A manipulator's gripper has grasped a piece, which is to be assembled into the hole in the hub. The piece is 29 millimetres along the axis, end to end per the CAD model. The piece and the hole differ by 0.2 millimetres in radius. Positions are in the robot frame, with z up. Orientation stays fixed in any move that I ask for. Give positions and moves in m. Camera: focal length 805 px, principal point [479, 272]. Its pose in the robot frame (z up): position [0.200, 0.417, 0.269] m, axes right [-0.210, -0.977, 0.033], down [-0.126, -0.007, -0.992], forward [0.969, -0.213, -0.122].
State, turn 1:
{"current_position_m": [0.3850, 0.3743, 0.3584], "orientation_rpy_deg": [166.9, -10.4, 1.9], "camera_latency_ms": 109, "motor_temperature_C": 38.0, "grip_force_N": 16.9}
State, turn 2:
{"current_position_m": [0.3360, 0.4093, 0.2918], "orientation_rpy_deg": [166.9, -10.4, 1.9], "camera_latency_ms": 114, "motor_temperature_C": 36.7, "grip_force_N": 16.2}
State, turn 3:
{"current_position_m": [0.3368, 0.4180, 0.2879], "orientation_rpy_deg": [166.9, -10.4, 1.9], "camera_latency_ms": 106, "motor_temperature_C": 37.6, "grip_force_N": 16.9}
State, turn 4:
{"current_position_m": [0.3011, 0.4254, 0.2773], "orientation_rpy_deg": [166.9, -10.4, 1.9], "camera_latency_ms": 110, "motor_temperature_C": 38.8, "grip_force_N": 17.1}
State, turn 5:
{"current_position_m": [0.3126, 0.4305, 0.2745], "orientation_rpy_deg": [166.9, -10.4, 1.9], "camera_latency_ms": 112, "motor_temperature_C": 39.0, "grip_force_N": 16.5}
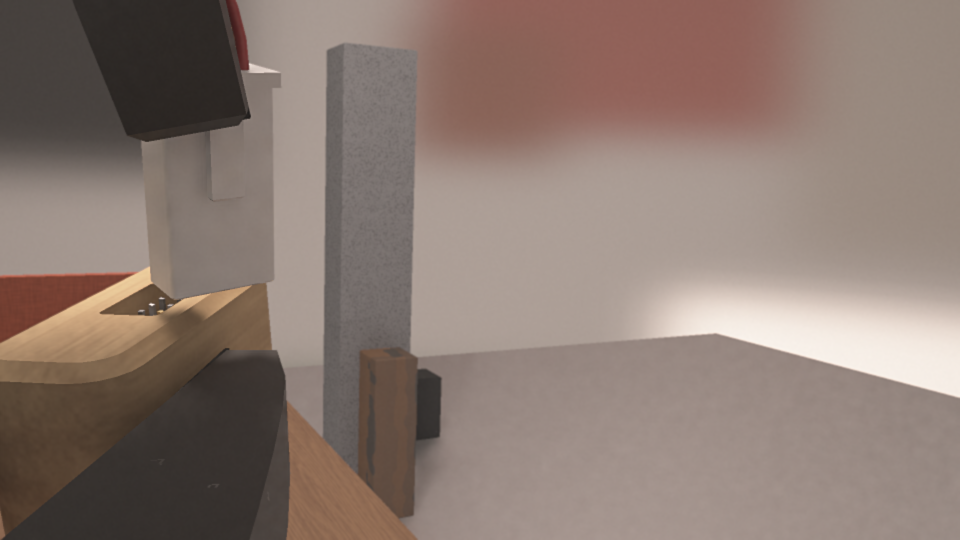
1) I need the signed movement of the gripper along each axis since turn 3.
[-0.0242, 0.0125, -0.0134]
